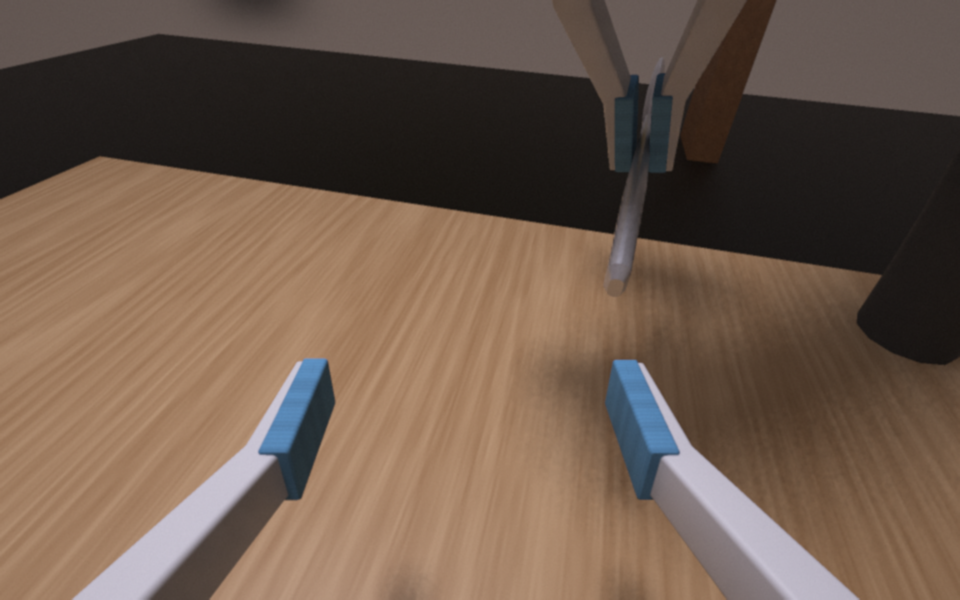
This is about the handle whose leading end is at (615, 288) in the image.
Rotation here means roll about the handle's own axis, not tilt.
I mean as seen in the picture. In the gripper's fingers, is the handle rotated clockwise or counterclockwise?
clockwise
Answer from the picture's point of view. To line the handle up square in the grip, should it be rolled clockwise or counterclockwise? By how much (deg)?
counterclockwise, 10 degrees
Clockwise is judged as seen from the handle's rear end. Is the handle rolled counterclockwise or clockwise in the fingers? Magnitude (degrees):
counterclockwise, 10 degrees
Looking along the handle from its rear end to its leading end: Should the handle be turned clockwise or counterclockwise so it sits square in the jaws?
clockwise
